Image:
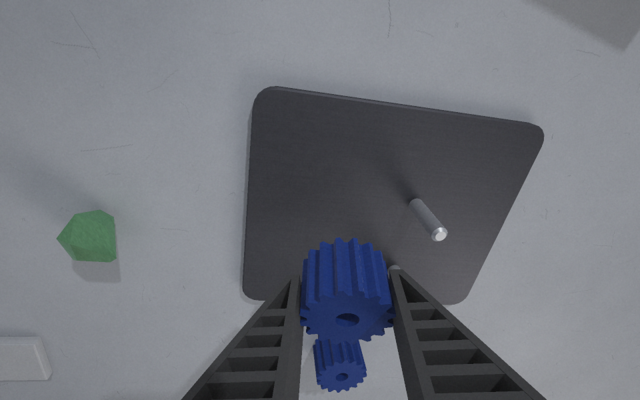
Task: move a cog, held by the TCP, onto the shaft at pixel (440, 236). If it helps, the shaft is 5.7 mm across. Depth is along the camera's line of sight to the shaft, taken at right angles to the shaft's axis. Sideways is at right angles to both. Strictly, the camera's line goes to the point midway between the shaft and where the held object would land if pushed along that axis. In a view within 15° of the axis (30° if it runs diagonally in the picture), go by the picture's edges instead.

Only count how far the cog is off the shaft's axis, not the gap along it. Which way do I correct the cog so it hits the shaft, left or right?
right

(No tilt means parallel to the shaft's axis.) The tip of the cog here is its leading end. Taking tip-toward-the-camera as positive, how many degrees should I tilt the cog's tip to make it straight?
-5 degrees

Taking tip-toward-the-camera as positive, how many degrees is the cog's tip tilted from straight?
5 degrees

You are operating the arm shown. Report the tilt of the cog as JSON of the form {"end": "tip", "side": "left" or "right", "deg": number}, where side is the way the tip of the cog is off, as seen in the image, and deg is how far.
{"end": "tip", "side": "right", "deg": 11}

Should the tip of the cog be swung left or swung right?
It should be swung left.

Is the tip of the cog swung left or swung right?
It's swung right.
